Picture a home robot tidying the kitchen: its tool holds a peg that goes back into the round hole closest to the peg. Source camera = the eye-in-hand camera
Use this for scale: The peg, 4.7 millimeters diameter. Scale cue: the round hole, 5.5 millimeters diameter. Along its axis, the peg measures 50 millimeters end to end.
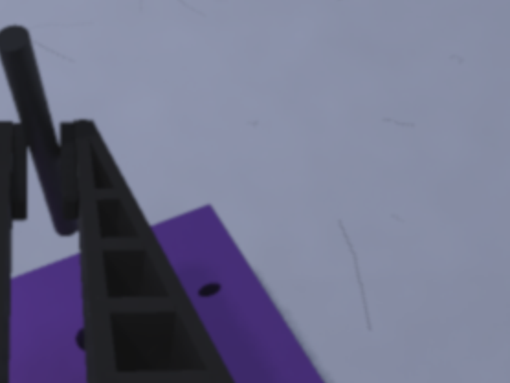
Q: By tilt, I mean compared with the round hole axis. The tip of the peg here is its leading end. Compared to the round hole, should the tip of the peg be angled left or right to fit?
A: Left.
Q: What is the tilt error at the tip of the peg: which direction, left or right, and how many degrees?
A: Right, 9°
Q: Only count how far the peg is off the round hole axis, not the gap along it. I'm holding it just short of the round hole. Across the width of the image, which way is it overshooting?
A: To the left.
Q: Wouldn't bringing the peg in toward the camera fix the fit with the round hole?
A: Yes
